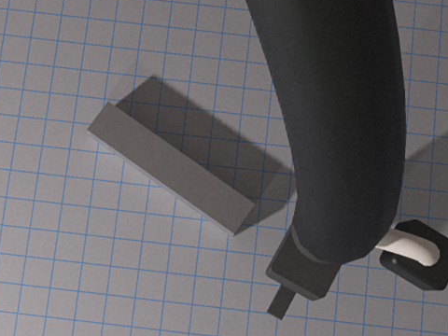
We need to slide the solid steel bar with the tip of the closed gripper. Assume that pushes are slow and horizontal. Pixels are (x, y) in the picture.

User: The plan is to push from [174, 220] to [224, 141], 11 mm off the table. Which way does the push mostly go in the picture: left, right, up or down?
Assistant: up

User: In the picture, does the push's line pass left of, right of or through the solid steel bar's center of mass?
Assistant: Right of it

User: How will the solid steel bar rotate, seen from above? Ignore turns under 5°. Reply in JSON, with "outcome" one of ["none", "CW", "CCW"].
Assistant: {"outcome": "CCW"}
